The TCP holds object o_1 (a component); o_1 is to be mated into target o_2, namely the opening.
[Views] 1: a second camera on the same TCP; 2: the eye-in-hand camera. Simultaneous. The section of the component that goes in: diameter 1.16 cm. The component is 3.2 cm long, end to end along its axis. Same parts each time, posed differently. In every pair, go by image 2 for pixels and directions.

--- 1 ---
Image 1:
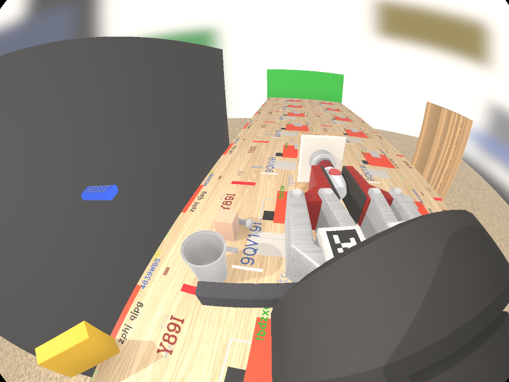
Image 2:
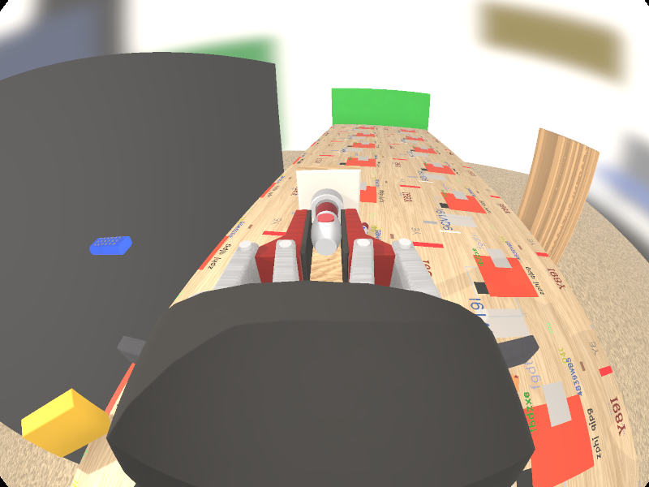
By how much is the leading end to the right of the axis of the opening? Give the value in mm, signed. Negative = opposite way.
0.0
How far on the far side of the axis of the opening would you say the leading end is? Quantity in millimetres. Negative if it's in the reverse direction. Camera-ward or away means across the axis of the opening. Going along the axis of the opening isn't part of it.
-0.1
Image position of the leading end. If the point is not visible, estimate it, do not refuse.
[326, 211]

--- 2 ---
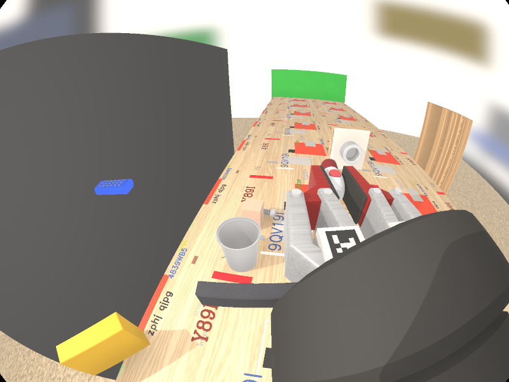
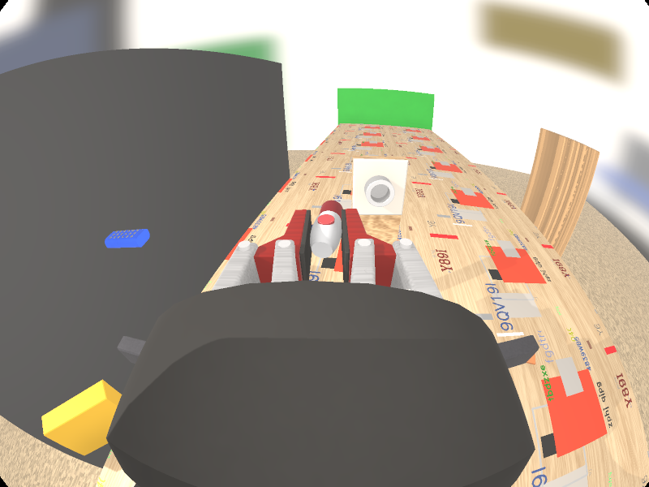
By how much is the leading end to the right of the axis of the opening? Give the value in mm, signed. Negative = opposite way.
-28.6
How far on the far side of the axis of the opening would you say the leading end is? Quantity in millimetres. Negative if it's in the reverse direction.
-7.7
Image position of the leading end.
[332, 209]

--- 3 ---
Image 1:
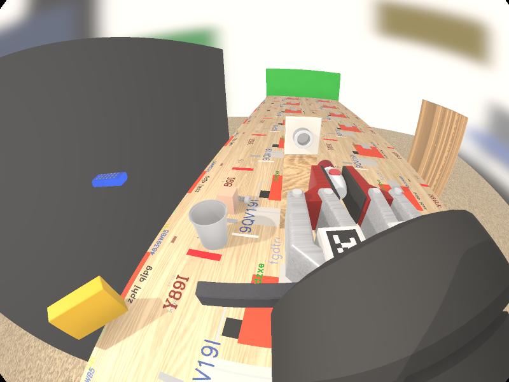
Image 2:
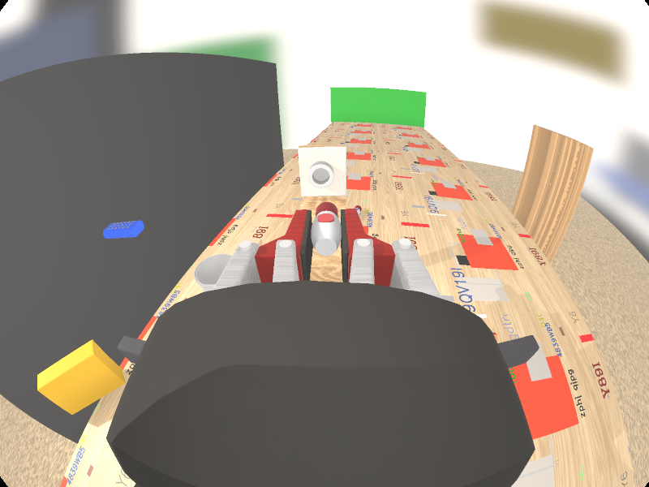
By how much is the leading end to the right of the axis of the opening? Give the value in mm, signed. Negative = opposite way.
4.9
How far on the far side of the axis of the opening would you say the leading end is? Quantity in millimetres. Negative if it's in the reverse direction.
0.8
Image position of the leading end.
[326, 211]

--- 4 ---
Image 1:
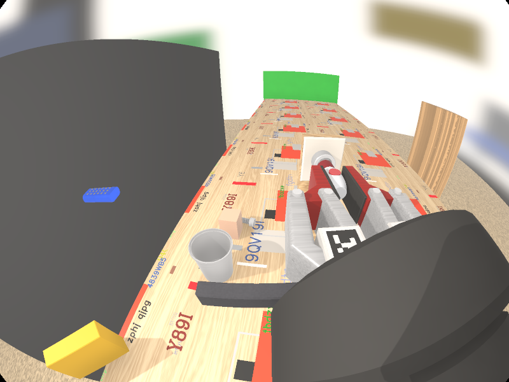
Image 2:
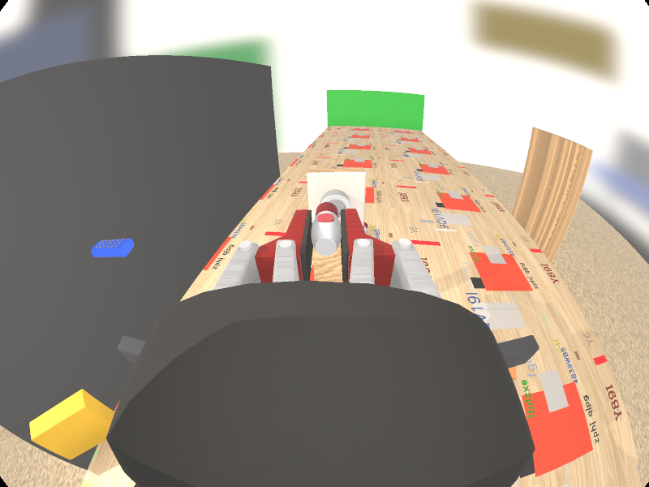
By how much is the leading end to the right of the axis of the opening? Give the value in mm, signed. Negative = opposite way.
-4.9
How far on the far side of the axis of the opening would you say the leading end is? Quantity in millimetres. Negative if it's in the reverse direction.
-5.1
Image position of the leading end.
[326, 211]

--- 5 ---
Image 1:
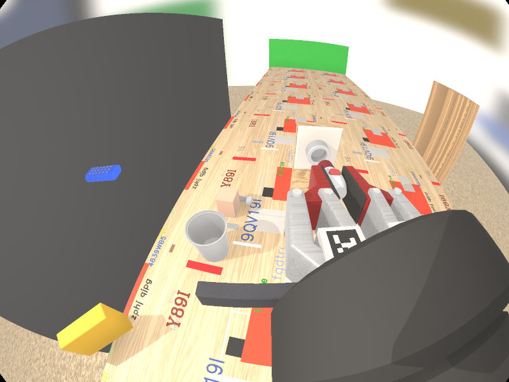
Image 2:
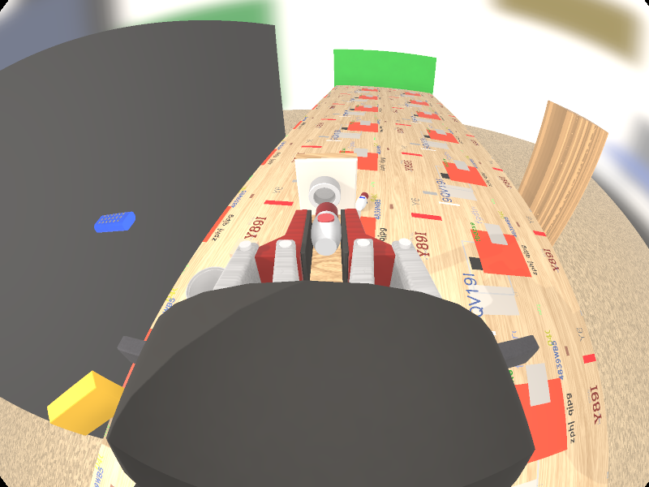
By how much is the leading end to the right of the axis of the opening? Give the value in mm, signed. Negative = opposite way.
1.6
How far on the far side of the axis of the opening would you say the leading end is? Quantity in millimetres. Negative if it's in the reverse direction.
1.4
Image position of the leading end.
[326, 211]
